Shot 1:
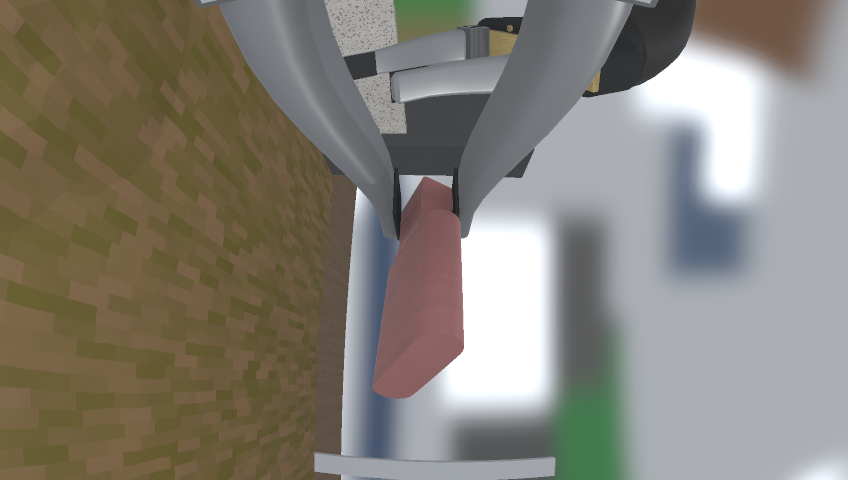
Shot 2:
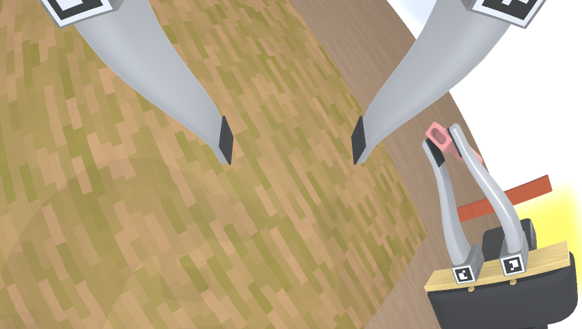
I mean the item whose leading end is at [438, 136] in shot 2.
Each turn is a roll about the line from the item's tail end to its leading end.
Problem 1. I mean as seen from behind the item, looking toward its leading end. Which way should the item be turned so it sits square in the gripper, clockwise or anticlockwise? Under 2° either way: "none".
anticlockwise
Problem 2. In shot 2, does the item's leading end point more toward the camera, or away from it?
toward
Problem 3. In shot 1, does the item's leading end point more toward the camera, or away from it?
away
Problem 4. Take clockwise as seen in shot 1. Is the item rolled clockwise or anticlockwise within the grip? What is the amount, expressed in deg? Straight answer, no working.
clockwise, 28°
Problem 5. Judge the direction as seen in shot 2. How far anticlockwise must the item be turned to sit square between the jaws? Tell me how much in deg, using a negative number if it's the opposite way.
-28
